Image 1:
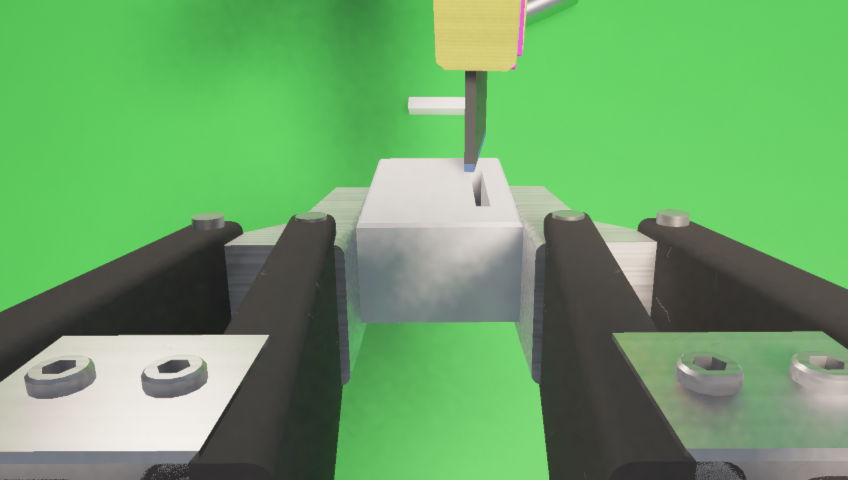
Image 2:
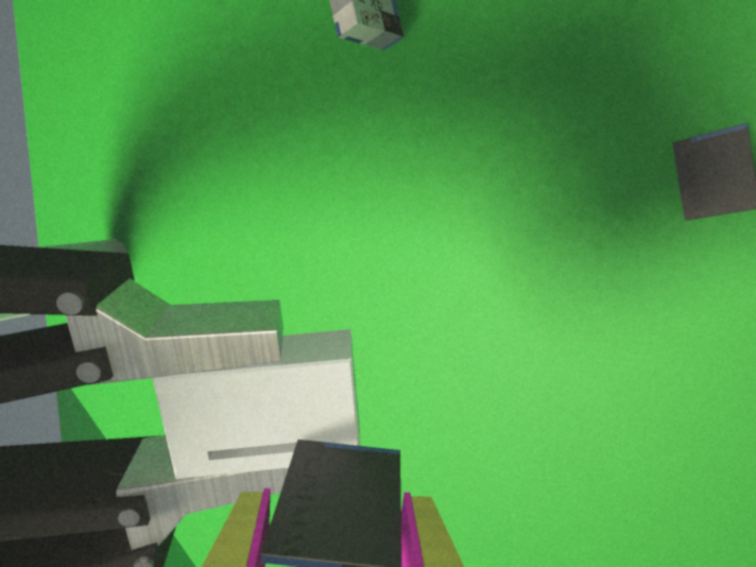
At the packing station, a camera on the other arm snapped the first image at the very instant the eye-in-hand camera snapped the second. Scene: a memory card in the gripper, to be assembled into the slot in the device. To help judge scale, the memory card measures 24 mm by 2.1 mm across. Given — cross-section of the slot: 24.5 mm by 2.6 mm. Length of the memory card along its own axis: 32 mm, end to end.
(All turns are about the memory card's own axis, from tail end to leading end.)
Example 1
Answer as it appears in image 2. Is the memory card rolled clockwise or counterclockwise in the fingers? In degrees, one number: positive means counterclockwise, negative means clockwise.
0
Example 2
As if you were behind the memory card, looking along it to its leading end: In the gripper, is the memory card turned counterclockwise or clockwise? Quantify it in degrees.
0 degrees
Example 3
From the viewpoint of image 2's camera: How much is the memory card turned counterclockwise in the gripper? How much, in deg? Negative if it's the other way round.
0
